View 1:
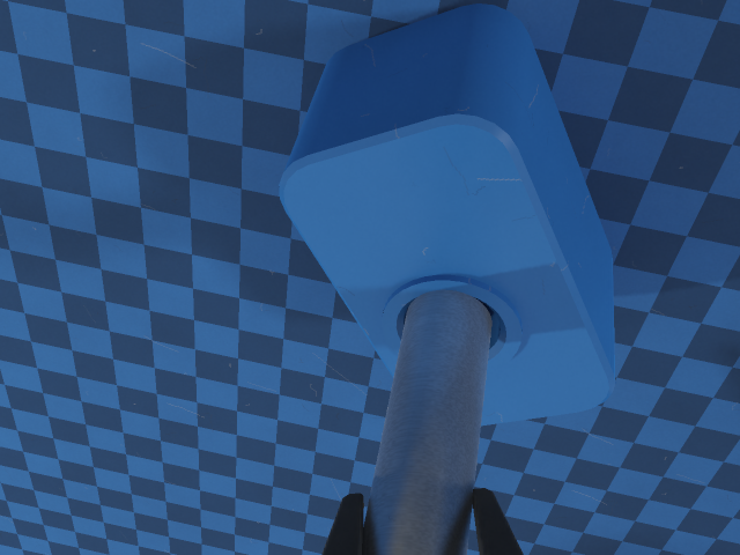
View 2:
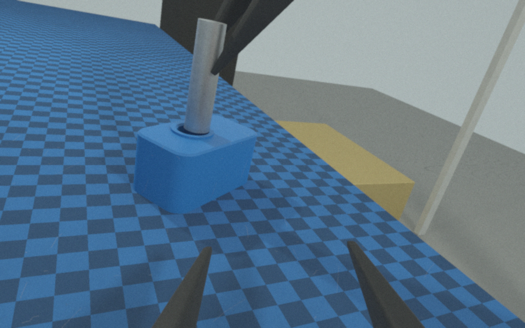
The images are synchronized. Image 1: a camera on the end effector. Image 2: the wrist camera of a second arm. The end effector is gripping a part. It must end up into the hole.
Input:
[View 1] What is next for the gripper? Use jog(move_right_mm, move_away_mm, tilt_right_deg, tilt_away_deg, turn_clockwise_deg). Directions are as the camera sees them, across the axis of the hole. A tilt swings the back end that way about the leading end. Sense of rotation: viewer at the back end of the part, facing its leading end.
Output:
jog(0.8, 3.8, 0, 0, 0)
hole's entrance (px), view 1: (450, 331)
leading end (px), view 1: (448, 320)
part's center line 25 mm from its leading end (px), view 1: (436, 402)
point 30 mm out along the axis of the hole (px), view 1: (435, 431)
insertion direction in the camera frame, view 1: [0.17, -0.69, 0.70]
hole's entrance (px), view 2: (192, 129)
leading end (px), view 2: (196, 128)
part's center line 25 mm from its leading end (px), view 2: (201, 98)
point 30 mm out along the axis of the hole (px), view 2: (197, 92)
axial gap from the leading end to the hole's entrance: 0.0001 m
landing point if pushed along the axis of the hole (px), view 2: (196, 128)
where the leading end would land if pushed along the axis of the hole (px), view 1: (449, 320)
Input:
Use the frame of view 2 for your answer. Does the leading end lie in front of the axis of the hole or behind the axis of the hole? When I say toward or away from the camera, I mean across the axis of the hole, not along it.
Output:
behind
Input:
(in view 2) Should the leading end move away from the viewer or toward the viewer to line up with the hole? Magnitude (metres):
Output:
0.0022 m toward
